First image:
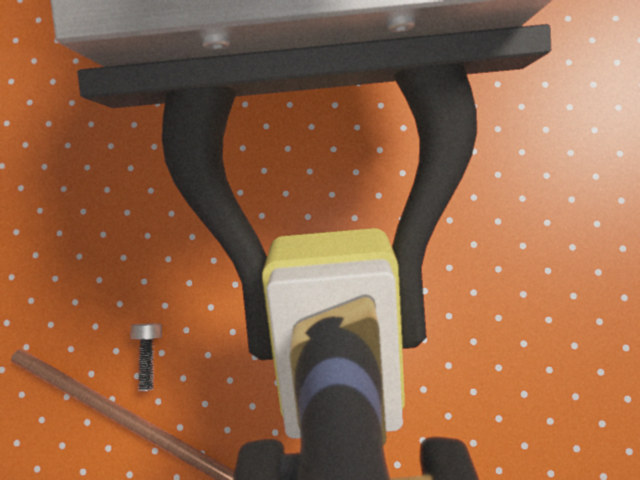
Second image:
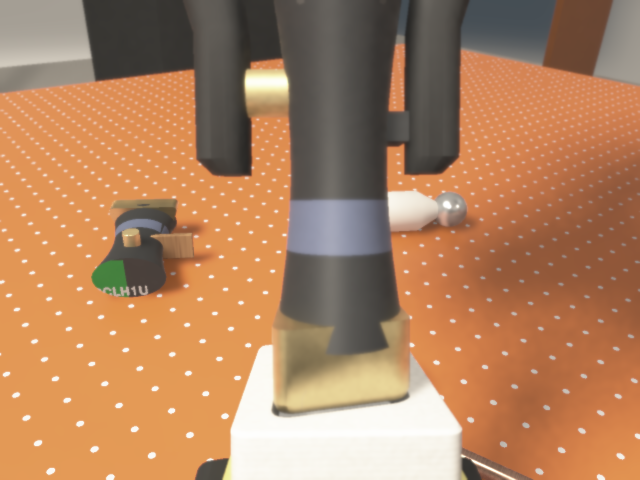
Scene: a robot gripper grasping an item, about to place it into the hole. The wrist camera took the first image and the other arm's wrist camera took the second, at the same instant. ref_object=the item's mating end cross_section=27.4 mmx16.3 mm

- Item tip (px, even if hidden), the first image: (336, 361)
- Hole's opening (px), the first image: (337, 360)
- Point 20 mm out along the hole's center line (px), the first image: (341, 424)
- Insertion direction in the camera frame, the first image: [0.00, -0.31, 0.95]
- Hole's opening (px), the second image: (338, 377)
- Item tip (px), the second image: (339, 376)
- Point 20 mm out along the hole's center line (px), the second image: (338, 228)
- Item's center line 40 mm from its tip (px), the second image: (337, 72)
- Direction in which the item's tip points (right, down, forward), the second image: [0.01, 1.00, 0.07]
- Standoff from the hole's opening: 0 mm
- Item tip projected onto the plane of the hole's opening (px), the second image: (339, 377)
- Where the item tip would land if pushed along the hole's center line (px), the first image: (336, 360)
